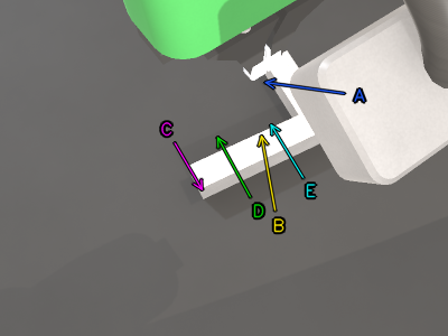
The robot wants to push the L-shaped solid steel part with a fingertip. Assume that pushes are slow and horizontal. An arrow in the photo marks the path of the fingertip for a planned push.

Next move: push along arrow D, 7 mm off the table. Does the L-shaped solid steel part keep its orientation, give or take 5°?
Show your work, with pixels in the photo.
The push goes from (250, 197) to (217, 137).
In the photo, it goes mostly up.
The center of mass is at (274, 128).
The push's line passes left of the center of mass.
Pushing up, left of the center of mass, turns it clockwise.
Answer: No
